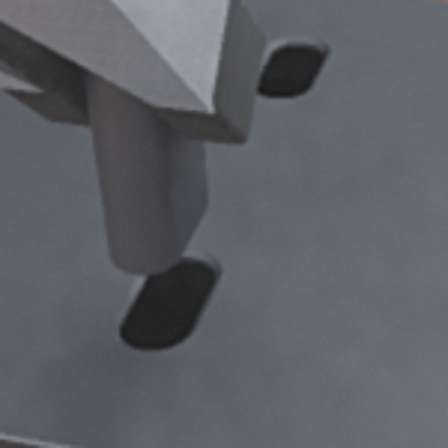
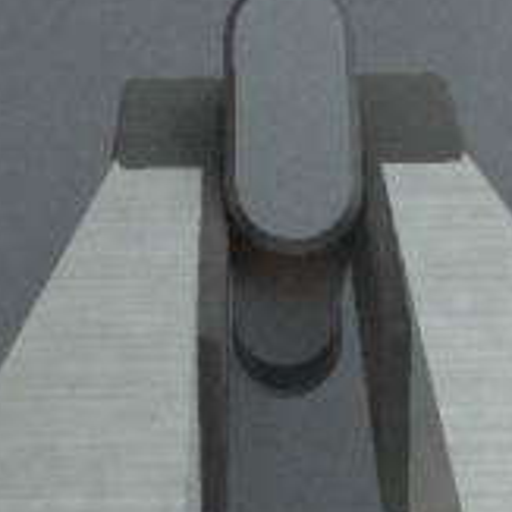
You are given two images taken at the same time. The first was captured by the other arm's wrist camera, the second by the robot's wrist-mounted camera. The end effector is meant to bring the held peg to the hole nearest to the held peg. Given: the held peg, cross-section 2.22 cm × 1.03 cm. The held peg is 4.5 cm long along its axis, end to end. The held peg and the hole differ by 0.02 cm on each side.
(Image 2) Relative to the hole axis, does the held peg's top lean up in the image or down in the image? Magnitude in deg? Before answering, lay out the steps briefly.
Lower end at (283, 254)
30 mm back along its center line: (288, 166)
If it were straight, that would be at (289, 167)
The difference has a component of 1.3 px up in the image
At about 11.54 px/mm, that's 1.3 / 11.54 = 0.1 mm
Its top leans asin(0.1 / 30) = 0° that way
=> 0°
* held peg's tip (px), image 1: (161, 232)
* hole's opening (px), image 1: (168, 297)
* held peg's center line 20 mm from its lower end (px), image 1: (147, 110)
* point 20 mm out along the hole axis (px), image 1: (156, 185)
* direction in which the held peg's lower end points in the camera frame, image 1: [0.03, 0.75, 0.66]
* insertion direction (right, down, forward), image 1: [0.03, 0.75, 0.66]
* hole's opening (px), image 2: (281, 280)
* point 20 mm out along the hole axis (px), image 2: (284, 233)
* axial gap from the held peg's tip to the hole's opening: 12.0 mm
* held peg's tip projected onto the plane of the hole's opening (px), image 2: (281, 281)
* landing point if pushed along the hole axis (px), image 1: (168, 297)
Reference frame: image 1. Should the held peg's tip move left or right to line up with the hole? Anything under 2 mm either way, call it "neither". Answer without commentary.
neither
